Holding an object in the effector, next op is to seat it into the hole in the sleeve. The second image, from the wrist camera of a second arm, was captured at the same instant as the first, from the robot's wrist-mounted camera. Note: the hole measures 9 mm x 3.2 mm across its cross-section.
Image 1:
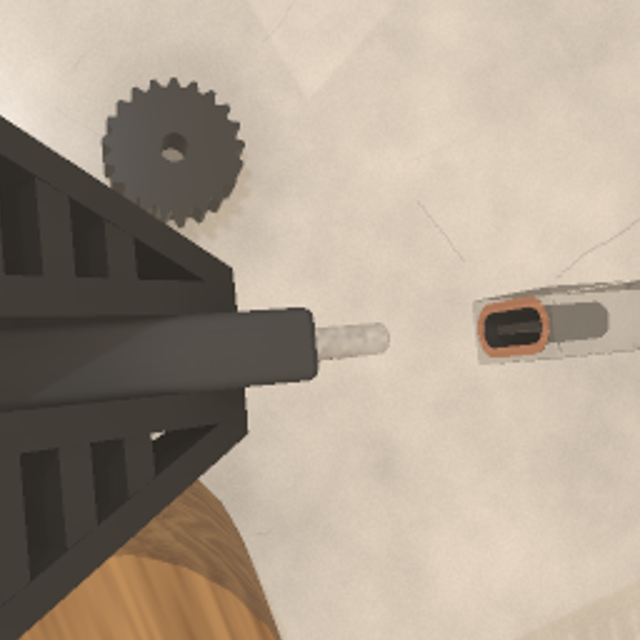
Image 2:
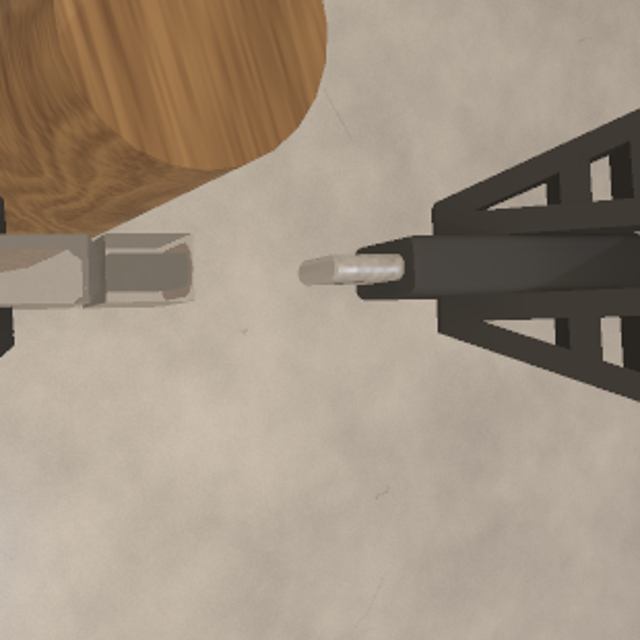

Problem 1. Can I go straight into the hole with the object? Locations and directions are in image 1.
Yes. It's lined up and straight, so guide it straight in.
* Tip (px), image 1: (367, 340)
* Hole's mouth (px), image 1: (511, 328)
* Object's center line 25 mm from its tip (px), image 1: (63, 366)
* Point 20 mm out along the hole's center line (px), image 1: (304, 345)
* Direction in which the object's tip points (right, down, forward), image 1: [0.92, -0.07, 0.38]
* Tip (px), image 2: (315, 270)
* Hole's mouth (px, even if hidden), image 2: (174, 272)
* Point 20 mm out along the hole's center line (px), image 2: (370, 269)
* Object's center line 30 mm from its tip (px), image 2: (593, 266)
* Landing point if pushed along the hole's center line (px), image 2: (174, 272)
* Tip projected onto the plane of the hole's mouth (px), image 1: (511, 328)
